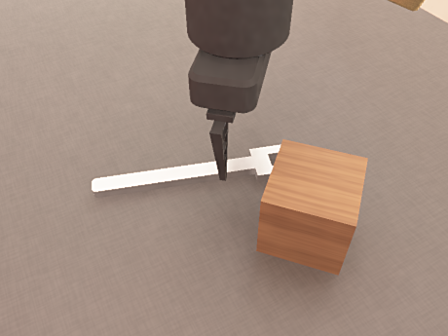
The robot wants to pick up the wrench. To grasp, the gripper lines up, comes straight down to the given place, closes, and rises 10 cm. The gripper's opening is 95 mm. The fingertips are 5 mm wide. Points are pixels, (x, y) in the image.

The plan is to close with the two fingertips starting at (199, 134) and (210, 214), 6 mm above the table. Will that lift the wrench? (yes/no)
yes
